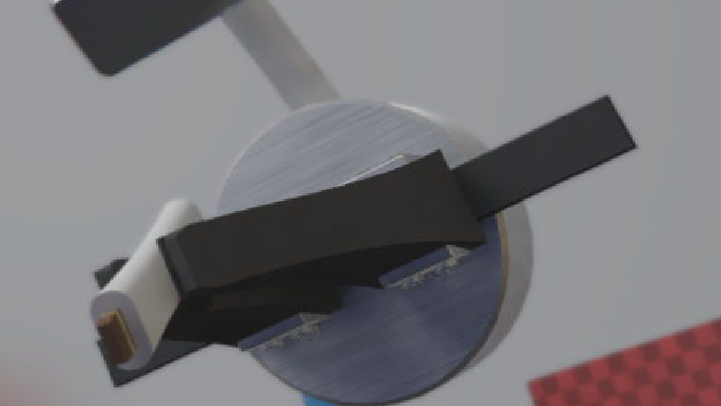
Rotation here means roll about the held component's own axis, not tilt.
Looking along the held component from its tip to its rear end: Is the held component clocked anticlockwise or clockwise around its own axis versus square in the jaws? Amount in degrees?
Clockwise, 8°

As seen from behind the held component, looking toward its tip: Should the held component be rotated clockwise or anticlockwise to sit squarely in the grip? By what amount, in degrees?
Clockwise, 8°

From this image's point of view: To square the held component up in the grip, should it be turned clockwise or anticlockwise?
Anticlockwise
